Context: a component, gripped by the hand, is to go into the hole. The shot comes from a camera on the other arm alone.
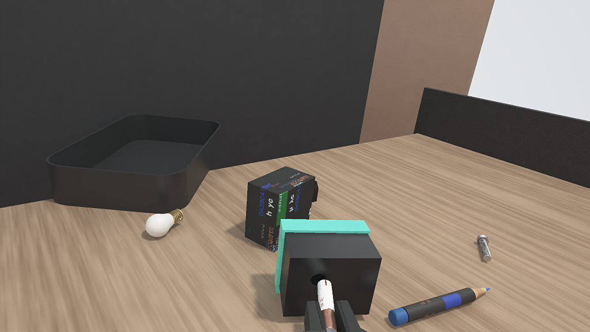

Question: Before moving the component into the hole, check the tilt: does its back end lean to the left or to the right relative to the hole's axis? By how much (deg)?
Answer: 8° left
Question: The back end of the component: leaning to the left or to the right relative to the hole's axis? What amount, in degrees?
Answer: 8° left
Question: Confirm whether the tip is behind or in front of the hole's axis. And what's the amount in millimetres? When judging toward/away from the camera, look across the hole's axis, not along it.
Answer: 1.3 mm behind
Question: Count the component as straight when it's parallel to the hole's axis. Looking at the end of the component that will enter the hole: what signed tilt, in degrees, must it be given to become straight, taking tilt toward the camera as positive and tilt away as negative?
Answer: 2°
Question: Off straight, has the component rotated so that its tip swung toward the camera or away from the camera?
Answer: Away from the camera
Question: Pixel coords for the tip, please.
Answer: [324, 284]
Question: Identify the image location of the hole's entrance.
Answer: [318, 280]
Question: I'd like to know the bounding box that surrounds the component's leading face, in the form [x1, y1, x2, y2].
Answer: [317, 279, 331, 290]
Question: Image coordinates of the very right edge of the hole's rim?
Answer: [325, 278]
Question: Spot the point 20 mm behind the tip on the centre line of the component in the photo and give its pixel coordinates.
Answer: [326, 305]
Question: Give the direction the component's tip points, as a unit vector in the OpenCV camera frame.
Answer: [0.01, -0.38, 0.93]
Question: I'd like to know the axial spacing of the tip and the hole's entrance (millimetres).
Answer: 4.5
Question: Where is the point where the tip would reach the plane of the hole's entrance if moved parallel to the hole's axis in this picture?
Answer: [323, 280]
